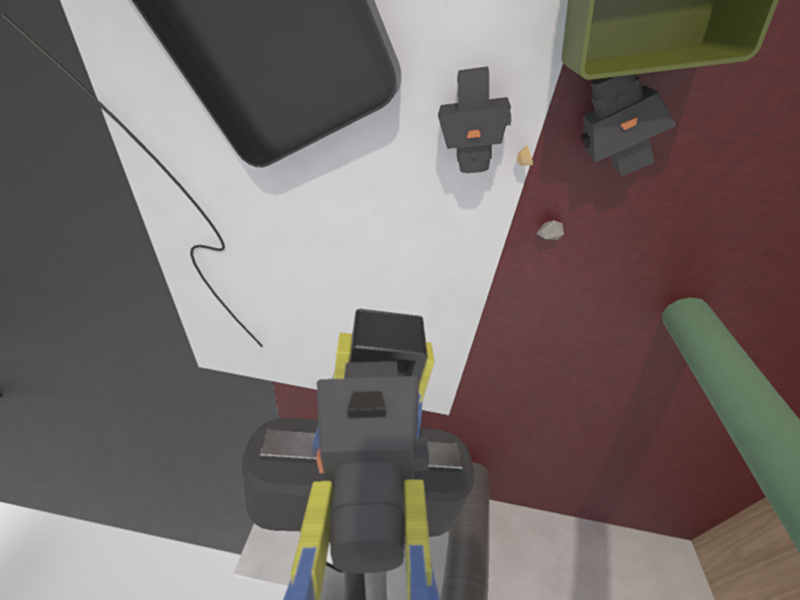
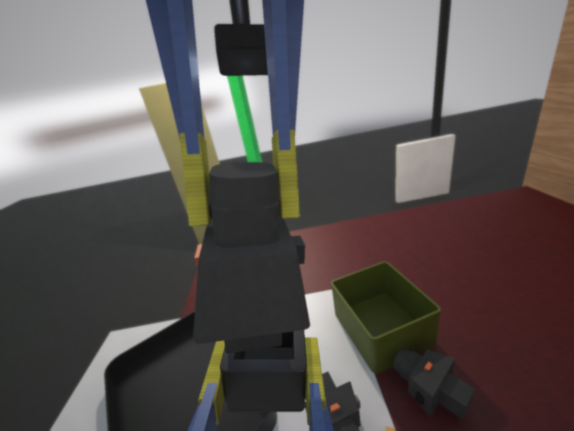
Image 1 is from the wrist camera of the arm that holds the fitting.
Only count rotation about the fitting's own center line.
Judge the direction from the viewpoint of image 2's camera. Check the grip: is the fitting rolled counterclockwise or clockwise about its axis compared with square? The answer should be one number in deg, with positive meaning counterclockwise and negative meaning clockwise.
0
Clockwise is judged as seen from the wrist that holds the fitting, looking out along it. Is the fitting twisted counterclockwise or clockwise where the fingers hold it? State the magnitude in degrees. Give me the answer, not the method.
0°
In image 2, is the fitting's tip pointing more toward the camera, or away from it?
Away
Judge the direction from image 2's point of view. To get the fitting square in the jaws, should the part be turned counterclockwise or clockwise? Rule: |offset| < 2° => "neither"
neither
